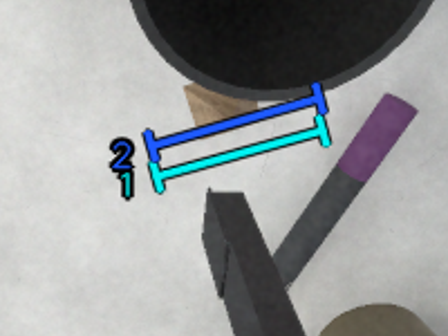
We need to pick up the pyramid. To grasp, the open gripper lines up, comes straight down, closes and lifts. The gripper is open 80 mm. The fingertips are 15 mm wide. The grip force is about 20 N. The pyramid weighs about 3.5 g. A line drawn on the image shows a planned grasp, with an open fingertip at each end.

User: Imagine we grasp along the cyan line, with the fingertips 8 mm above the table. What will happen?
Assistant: The fingers miss it, and close on air.
